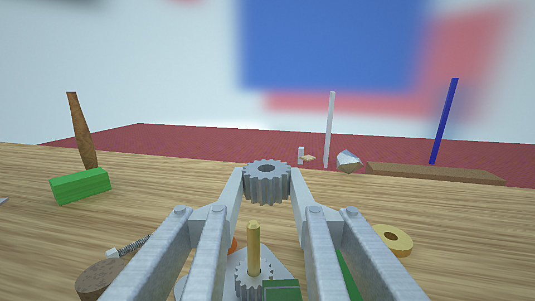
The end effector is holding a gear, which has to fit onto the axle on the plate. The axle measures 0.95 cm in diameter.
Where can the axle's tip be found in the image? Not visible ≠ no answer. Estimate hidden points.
[253, 222]
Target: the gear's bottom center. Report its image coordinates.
[267, 192]
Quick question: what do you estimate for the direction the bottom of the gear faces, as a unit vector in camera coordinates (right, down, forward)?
[0.03, 0.94, 0.34]
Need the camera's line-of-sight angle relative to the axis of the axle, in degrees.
53 deg
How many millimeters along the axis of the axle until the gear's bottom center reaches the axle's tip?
26.6 mm
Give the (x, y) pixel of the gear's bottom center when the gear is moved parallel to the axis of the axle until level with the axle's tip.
[266, 227]
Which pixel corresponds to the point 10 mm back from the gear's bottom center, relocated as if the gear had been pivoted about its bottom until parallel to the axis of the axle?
[267, 177]
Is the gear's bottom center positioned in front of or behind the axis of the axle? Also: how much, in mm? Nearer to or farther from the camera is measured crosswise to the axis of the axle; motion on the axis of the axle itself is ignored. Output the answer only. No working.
in front, 6.1 mm
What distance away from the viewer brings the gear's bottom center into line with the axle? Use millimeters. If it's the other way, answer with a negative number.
6.1
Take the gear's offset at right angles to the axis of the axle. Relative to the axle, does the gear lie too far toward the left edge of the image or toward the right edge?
It lies too far toward the right edge.
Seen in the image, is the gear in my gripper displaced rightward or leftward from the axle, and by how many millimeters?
Rightward, 9.2 mm
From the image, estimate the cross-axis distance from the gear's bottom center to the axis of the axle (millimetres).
11.0 mm
